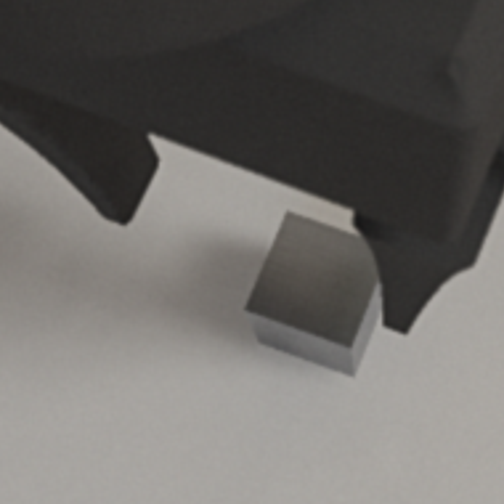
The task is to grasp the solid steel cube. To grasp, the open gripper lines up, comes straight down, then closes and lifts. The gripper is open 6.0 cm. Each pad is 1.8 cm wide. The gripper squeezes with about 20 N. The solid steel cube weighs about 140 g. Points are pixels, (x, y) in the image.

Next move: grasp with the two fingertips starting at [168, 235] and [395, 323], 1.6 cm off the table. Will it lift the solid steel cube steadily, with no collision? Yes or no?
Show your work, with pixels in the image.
Way in: clear.
The fingers overlap it by 1.0 cm from their tips.
Width at the pads: 2.6 cm
Once gripped, the pads press on it head-on.
Weight: about 140 g
Center of mass: [322, 297], 0.1 cm horizontally from the middle of where it's gripped
The pads can hold that.
Answer: Yes
